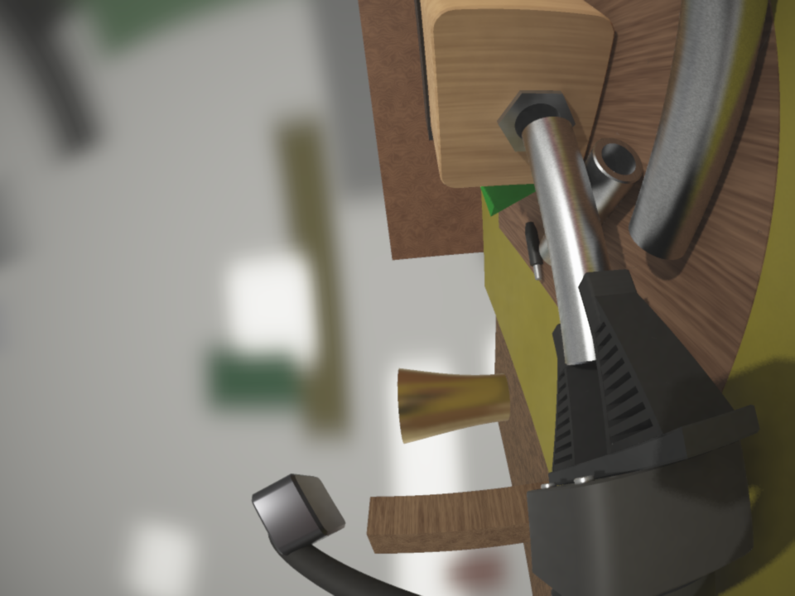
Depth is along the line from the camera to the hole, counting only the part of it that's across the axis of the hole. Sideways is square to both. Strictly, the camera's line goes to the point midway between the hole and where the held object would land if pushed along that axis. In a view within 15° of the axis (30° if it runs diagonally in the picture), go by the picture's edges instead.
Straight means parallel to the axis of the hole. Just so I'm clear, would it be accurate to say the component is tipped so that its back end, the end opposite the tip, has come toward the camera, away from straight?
No
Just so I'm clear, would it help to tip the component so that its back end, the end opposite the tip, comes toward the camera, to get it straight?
Yes
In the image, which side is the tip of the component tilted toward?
Right
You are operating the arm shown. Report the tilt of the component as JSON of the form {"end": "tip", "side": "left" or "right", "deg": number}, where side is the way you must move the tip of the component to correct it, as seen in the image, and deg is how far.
{"end": "tip", "side": "left", "deg": 8.9}
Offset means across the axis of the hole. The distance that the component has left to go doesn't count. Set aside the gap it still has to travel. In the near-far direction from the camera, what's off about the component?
It's too near the camera.
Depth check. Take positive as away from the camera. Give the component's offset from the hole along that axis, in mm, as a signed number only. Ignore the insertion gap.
-5.2
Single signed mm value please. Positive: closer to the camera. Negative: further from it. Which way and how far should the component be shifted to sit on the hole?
-5.2
